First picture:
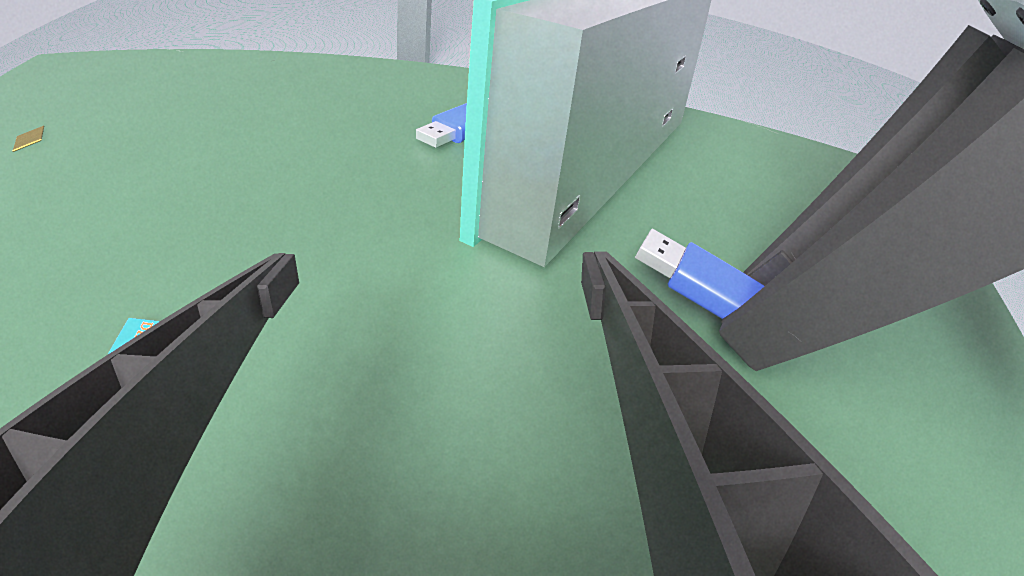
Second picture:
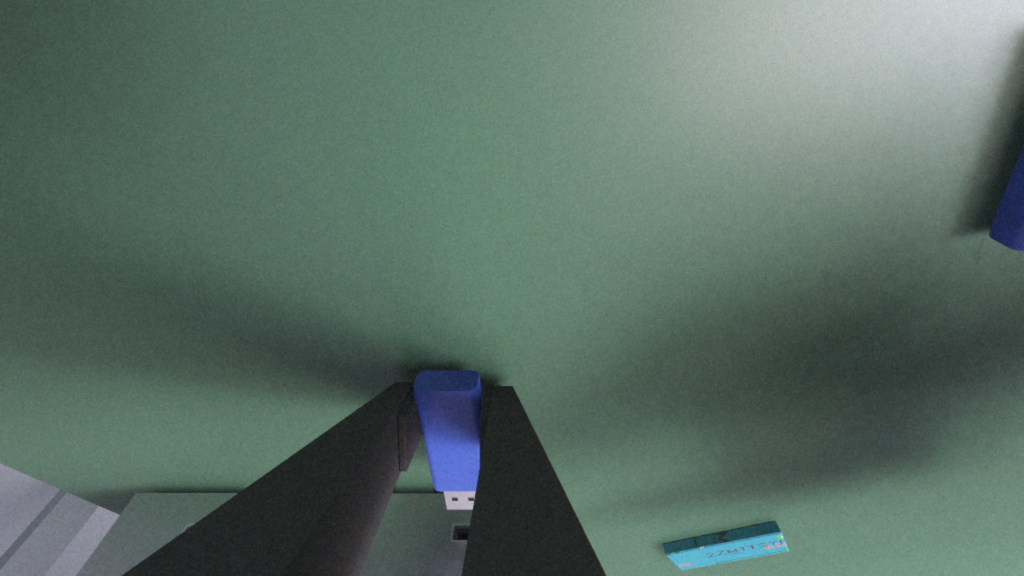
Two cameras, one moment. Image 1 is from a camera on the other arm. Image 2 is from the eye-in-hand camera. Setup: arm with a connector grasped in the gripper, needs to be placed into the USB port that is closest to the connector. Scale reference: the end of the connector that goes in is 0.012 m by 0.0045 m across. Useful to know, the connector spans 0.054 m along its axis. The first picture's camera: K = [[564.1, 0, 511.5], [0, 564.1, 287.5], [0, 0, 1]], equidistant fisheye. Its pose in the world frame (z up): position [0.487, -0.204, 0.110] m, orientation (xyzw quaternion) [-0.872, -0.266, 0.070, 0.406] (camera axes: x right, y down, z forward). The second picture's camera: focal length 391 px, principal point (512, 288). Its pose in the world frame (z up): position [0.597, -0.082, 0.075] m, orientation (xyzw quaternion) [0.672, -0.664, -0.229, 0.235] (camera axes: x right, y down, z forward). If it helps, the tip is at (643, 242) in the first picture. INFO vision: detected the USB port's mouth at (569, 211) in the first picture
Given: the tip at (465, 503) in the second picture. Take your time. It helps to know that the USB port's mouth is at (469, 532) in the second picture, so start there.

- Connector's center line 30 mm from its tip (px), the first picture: (730, 294)
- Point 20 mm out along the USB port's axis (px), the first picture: (628, 236)
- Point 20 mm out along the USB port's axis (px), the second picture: (466, 509)
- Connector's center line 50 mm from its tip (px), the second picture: (448, 390)
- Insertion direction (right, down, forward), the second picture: [-0.01, 0.78, 0.62]
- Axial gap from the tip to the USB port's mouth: 24.7 mm
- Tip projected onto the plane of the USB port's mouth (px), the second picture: (469, 532)
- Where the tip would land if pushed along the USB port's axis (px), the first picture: (569, 211)
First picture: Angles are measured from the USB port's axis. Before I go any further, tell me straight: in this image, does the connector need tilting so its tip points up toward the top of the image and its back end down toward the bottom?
No
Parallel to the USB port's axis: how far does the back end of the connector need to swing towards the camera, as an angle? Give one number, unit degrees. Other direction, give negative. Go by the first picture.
+8
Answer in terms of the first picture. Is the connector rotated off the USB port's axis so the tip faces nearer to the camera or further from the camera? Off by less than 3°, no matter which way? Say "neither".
Nearer
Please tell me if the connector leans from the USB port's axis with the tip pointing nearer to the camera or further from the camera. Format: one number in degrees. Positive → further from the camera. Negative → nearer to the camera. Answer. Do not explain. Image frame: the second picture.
-10
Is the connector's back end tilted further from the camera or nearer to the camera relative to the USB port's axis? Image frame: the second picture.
Further
